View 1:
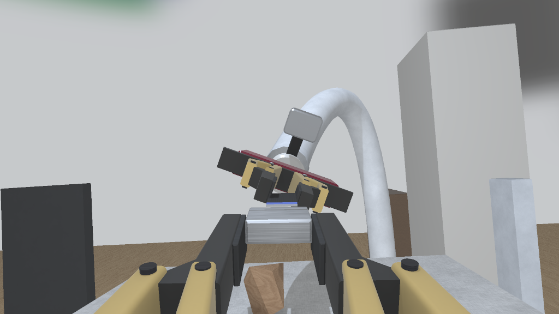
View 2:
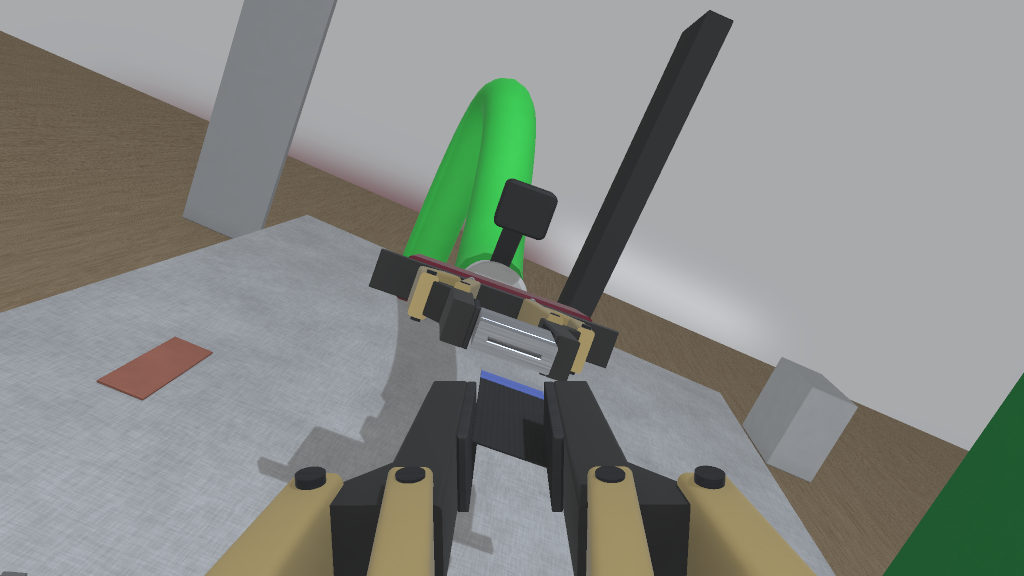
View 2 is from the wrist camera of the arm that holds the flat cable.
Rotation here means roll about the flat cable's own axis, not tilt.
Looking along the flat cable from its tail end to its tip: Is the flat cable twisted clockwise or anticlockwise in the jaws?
clockwise
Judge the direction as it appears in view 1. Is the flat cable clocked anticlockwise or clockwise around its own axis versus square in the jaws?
anticlockwise
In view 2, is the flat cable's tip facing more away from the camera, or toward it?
away
